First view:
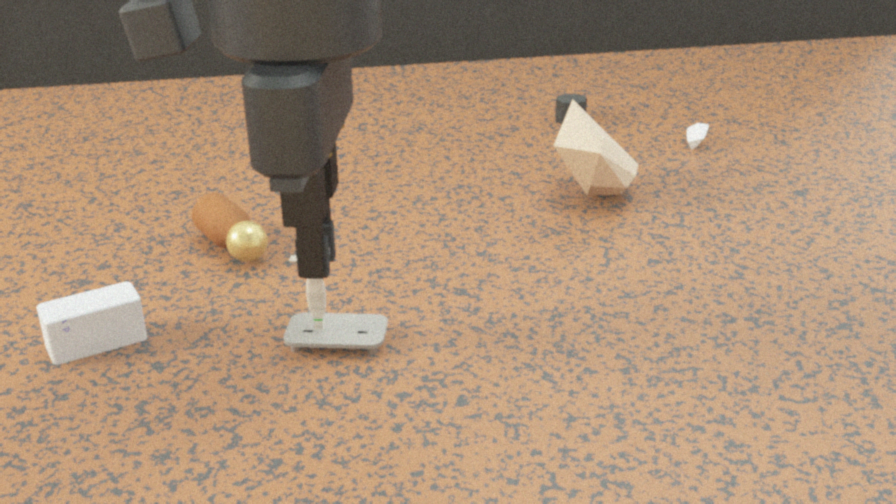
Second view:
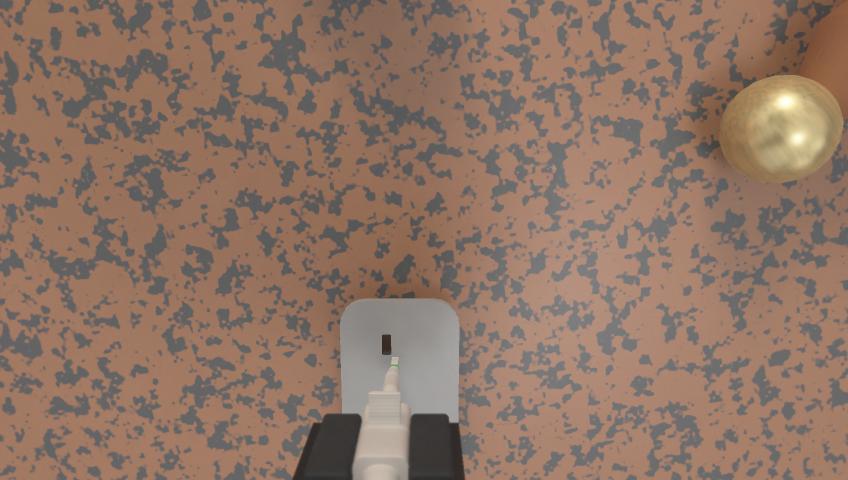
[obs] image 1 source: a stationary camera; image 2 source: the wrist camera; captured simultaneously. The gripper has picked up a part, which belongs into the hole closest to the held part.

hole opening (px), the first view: [307, 331]
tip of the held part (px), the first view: [319, 328]
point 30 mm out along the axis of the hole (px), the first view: [302, 276]
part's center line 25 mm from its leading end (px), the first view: [315, 283]
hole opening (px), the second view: [386, 344]
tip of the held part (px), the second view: [395, 365]
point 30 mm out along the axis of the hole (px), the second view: [376, 403]
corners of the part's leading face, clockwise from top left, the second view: [392, 356], [398, 356], [398, 373], [392, 373]
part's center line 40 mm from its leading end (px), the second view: [384, 458]
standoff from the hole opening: 0 mm
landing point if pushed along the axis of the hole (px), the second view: [395, 365]
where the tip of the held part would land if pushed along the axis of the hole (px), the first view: [319, 329]

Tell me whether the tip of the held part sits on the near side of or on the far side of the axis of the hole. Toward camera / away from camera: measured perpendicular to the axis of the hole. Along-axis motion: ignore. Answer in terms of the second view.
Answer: far side

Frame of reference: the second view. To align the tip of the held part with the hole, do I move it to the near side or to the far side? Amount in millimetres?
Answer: near side, 5 mm

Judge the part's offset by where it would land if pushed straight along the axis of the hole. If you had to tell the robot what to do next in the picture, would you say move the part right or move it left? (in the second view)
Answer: I'd say move it left.

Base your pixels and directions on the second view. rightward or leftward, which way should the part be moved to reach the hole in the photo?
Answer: leftward
